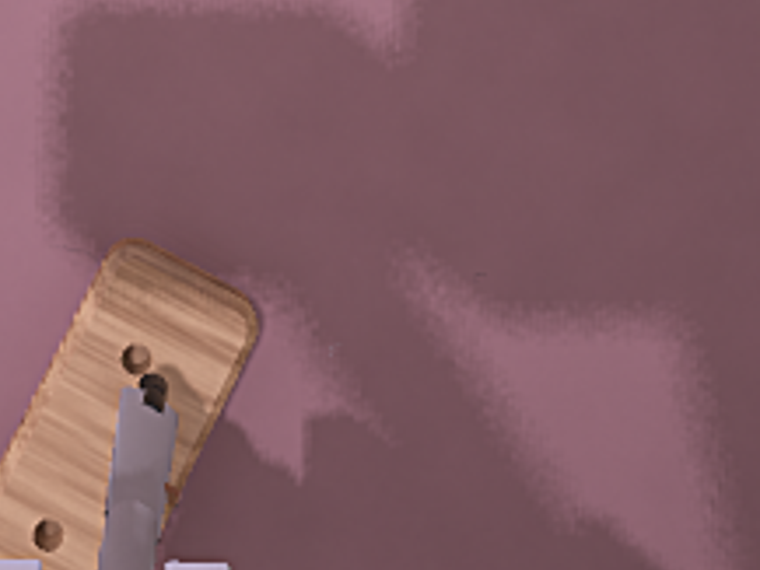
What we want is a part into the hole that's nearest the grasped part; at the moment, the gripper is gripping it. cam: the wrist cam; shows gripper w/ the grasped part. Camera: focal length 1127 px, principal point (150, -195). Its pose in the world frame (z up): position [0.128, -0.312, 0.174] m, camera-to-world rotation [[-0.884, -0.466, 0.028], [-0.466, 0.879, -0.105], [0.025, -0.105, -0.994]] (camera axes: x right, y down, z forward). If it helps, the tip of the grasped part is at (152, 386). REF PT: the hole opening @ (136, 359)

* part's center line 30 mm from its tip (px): (130, 536)
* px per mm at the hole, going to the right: 7.0
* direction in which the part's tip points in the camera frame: [0.09, -0.04, 1.00]
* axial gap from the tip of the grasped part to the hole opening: 6.3 mm
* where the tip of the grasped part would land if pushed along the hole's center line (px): (151, 368)
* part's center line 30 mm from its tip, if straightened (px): (160, 497)
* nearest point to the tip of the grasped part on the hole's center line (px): (137, 377)

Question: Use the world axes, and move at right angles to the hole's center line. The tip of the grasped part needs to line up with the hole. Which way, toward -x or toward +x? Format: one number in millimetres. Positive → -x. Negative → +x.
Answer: -2.4

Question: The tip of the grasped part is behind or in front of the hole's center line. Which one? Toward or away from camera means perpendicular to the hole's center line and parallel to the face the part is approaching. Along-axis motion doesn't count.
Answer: behind

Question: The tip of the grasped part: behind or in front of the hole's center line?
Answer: behind

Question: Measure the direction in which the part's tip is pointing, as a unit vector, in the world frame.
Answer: [-0.03, -0.18, -0.98]

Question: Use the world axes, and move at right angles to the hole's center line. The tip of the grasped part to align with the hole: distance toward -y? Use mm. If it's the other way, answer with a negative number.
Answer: 0.1

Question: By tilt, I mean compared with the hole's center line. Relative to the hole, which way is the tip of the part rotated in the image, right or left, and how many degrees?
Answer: Right, 7 degrees

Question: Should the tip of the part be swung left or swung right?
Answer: It should be swung left.

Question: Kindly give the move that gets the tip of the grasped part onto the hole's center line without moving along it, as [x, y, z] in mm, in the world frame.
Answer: [2.4, -0.1, 0.0]

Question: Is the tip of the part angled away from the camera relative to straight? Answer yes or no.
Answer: no

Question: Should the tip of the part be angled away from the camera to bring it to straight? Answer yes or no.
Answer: yes
